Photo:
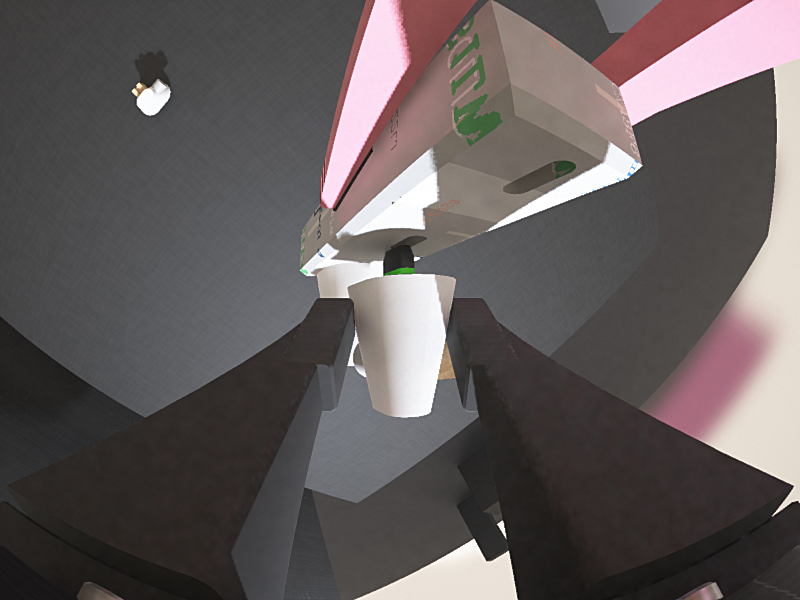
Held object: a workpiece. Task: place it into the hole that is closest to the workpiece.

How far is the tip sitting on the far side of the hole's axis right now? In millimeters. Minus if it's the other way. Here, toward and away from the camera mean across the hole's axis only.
4
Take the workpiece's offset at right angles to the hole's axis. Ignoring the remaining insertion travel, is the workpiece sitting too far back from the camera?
Yes.
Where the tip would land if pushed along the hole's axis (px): (397, 248)
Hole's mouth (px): (407, 243)
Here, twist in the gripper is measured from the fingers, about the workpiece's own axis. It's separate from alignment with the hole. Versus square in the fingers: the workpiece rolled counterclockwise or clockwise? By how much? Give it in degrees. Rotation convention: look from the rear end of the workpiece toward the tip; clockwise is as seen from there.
26° clockwise
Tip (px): (397, 249)
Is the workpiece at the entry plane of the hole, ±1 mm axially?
Yes
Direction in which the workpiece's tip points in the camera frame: [-0.02, -1.00, 0.08]
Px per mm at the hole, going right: 4.6
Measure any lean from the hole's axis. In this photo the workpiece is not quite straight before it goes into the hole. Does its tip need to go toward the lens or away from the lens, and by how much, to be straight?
Away from the lens, 2°
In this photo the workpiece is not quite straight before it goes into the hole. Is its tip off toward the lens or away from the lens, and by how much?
Toward the lens, 2°
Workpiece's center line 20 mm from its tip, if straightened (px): (397, 336)
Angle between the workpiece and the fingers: 64°
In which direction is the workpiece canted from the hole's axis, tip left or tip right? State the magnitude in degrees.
1° left
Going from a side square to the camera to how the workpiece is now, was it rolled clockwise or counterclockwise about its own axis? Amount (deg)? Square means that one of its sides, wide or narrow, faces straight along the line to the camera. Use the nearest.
26° clockwise
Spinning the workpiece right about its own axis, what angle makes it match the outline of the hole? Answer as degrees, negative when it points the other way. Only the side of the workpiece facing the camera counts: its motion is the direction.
0
